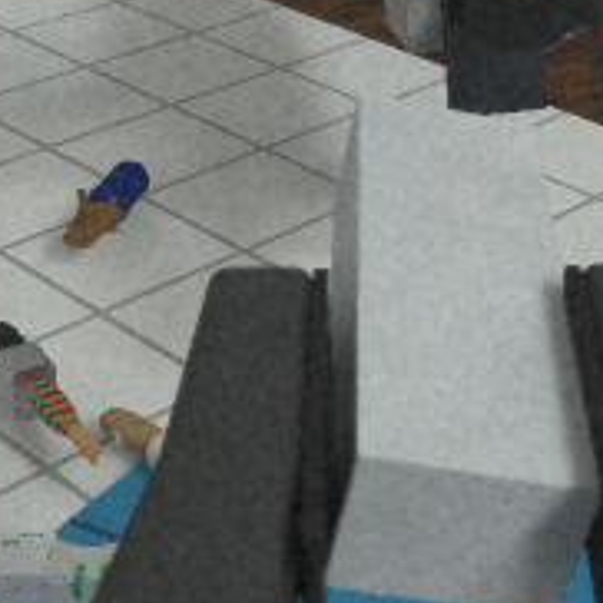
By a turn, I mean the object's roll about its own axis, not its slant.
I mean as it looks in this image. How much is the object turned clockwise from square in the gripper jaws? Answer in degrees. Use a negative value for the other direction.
13

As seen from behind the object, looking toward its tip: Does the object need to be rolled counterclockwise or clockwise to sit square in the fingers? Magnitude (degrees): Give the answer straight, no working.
counterclockwise, 13°

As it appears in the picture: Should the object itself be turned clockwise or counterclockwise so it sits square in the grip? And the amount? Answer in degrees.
counterclockwise, 13°

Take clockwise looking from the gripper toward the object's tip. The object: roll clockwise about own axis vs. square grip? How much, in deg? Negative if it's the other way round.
13
